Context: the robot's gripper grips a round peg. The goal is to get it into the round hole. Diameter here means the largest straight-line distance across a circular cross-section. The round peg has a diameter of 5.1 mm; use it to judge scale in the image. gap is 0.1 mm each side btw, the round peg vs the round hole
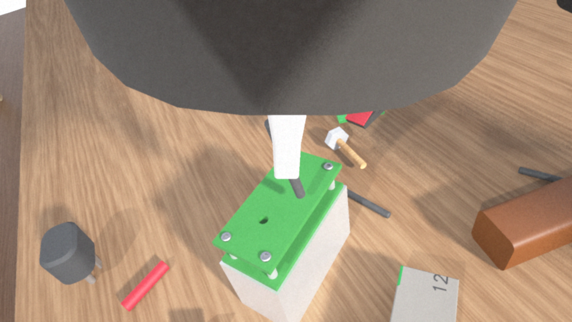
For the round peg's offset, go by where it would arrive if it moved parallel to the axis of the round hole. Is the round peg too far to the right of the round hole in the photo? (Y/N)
Y
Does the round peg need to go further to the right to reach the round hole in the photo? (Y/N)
N
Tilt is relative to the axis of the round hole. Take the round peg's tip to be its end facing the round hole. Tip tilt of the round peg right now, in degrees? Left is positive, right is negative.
-6°
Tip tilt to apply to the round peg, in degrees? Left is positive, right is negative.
+6°
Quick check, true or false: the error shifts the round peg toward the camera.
False
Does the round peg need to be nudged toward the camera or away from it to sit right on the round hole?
Toward it
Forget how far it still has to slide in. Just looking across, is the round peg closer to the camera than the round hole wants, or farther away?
farther away
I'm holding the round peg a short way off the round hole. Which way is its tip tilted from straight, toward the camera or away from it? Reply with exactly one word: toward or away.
away
